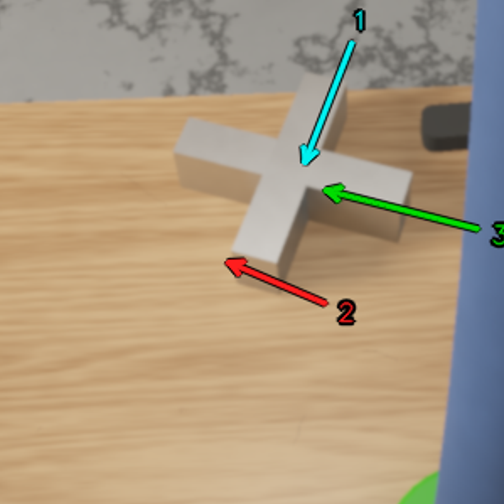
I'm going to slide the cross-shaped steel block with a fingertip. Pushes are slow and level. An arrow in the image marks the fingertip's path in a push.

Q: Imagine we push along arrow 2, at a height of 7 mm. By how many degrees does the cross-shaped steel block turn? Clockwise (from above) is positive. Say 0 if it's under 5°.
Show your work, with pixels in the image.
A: The push goes from (324, 303) to (228, 262).
In the image, it goes mostly left.
The center of mass is at (293, 180). Projected to the push's height, it's at (293, 190).
The push's line passes below the center of mass.
Pushing left, below the center of mass, turns it clockwise.
Answer: 34
